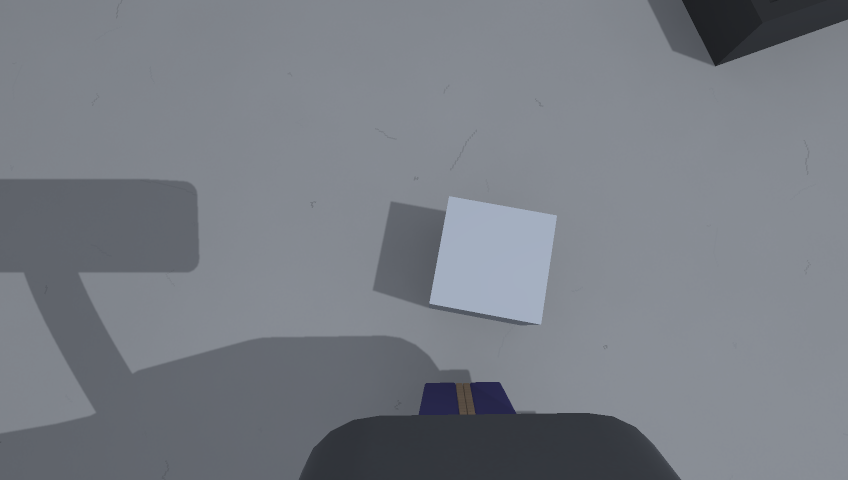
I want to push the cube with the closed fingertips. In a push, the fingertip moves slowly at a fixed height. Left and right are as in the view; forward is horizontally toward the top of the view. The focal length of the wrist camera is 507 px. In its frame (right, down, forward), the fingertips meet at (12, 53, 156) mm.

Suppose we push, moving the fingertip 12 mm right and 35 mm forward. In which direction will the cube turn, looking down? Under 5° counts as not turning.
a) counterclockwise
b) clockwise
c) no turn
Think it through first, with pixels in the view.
The push goes from (462, 412) to (498, 297).
In the view, it goes mostly up.
The center of mass is at (487, 265).
The push's line passes right of the center of mass.
Pushing up, right of the center of mass, turns it counterclockwise.
Answer: a
